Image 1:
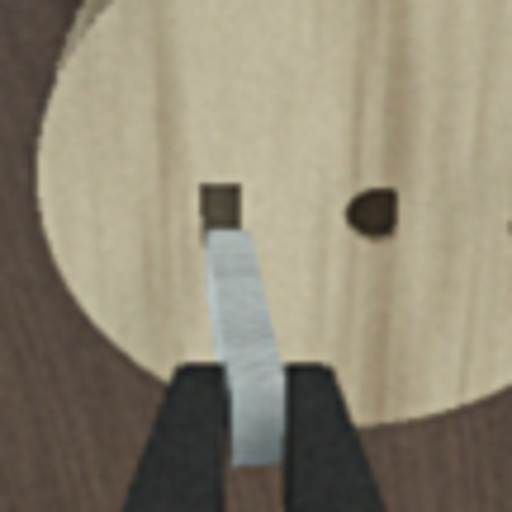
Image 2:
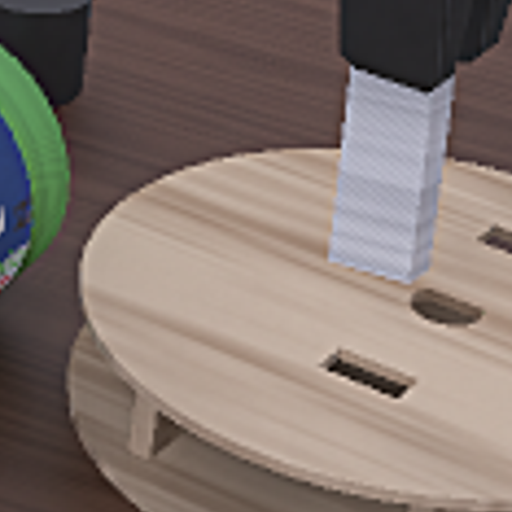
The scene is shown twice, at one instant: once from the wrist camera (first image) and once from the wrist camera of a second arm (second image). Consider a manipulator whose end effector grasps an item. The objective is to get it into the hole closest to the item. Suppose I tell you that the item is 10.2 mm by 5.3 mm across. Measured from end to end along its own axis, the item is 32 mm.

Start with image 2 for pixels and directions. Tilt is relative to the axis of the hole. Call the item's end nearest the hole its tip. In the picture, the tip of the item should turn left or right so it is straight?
left
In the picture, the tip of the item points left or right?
right
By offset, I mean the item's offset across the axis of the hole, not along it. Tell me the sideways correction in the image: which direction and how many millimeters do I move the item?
Right, 1.1 mm
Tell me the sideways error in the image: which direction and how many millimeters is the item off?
Left, 1.1 mm
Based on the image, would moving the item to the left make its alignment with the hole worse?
Yes
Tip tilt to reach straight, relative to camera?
7.9° away from the camera.
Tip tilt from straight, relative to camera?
7.9° toward the camera.
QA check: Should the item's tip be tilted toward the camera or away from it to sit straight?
The tip should be tilted 7.9° away from the camera.
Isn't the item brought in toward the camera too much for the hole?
No
